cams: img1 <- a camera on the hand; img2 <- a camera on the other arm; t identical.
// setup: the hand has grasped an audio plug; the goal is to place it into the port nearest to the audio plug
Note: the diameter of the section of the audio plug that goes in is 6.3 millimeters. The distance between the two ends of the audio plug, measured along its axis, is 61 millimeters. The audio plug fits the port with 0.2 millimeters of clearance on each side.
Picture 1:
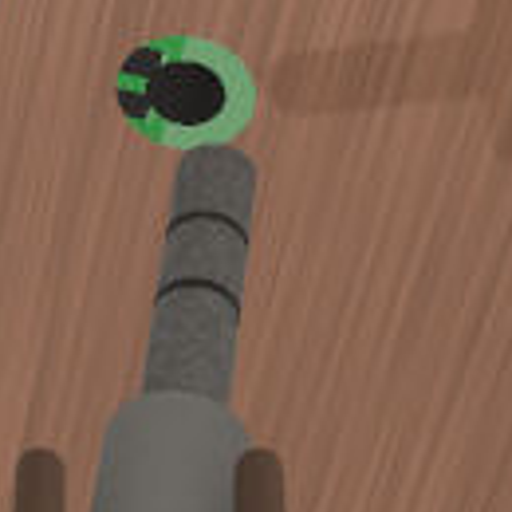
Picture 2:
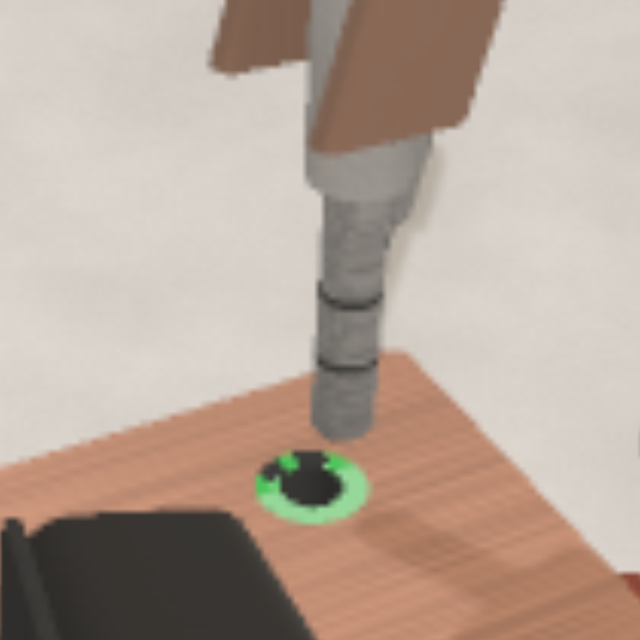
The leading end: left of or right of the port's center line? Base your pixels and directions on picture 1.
right

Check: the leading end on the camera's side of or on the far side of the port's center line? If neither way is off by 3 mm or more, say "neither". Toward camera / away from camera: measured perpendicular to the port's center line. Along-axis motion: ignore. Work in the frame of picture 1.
neither

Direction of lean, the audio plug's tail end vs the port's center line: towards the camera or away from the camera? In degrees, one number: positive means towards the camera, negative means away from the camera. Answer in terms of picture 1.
0.1
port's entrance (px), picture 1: (185, 92)
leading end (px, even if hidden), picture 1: (217, 167)
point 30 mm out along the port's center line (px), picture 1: (143, 348)
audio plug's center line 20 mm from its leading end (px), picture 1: (192, 344)
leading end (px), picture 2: (341, 428)
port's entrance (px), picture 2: (311, 486)
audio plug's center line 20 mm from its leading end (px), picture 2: (353, 261)
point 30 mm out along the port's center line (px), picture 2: (326, 242)
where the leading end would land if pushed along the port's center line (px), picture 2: (335, 503)
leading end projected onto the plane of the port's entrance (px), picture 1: (227, 93)

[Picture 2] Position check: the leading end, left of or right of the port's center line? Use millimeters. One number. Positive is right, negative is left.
2.6

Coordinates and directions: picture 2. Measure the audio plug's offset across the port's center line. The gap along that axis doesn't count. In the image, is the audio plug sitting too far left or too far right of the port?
Right
